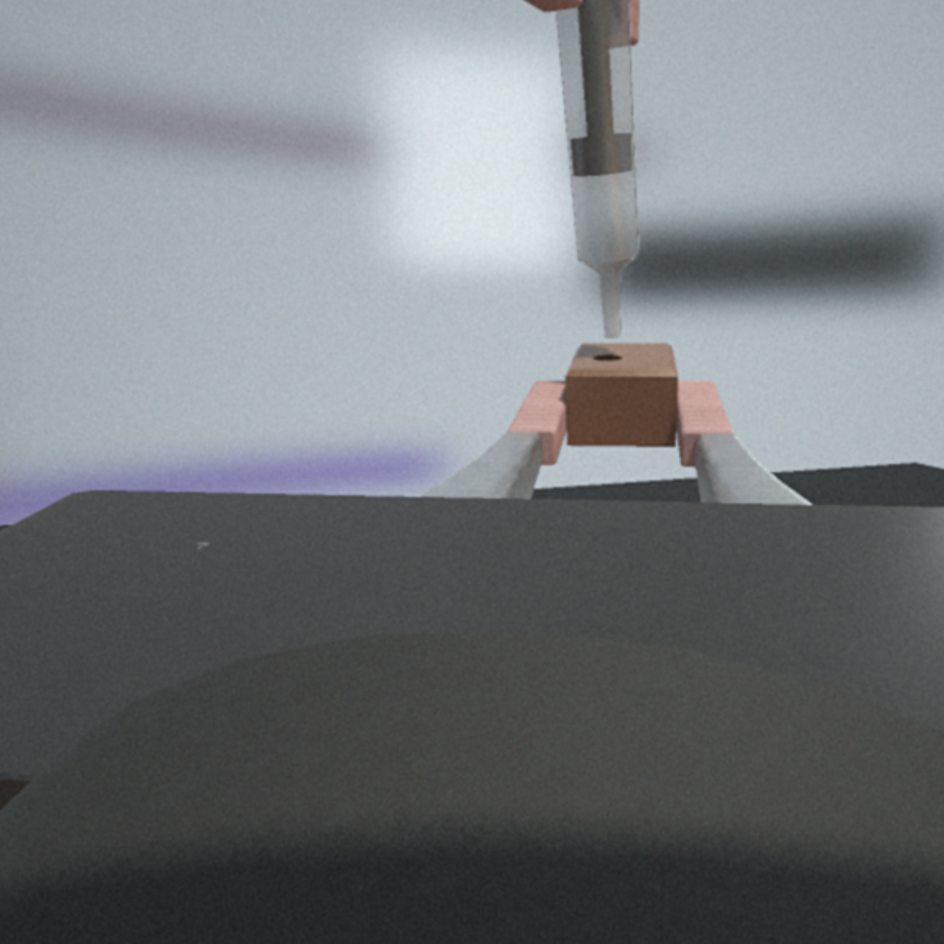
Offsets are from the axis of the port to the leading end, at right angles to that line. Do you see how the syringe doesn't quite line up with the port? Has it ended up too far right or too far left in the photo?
It's ended up too far right.

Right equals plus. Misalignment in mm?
1.3 mm

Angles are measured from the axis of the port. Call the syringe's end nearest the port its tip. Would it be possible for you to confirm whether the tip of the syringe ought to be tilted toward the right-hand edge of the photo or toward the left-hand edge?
It ought to be tilted toward the left-hand edge.

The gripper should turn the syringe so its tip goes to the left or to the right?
So the tip goes to the left.

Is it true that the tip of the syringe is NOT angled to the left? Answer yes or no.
yes

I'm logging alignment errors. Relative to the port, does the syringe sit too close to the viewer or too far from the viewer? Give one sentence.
It sits too far from the viewer.

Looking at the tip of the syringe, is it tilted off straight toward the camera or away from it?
Away

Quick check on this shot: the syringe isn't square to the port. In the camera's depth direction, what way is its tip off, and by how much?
Away from the camera, 7°
